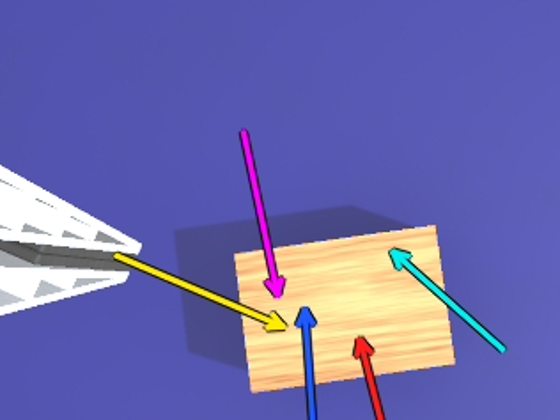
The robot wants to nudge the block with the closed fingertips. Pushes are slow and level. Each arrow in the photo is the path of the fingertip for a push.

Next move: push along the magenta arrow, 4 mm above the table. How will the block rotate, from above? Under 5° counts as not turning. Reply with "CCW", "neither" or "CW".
CCW

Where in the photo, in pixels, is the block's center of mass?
(350, 307)

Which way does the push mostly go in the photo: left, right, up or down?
down

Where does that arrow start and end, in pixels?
From (243, 132) to (277, 294)
